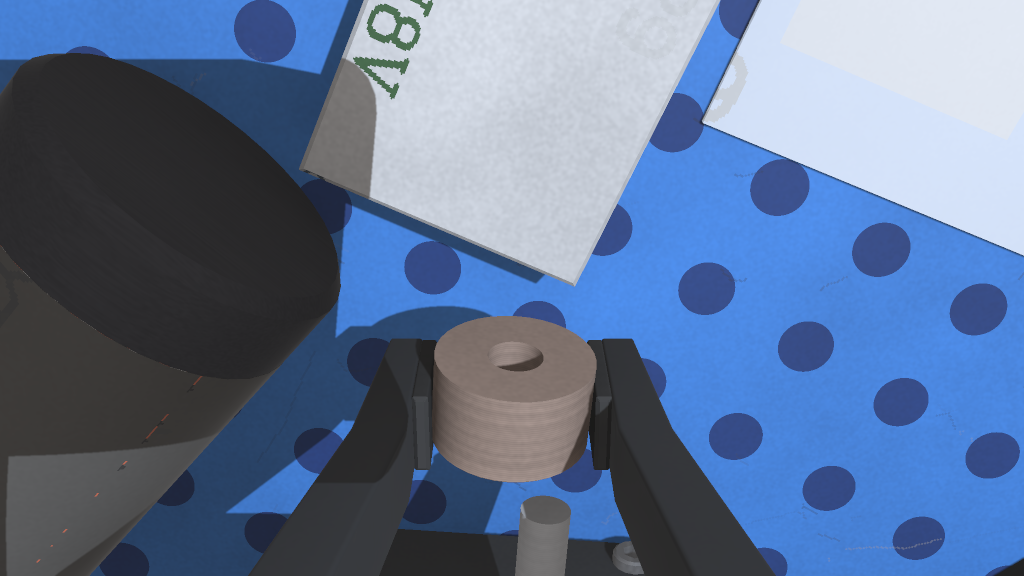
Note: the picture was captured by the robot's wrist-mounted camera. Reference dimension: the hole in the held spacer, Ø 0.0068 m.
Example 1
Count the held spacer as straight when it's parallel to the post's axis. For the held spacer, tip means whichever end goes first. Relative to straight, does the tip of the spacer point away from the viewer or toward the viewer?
away

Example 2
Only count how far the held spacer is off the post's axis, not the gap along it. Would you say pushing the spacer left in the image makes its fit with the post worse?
Yes

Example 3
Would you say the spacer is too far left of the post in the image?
Yes

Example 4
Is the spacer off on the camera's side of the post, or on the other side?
the other side

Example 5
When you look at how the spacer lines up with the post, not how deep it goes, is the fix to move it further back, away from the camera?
No

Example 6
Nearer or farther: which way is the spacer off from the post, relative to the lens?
Farther
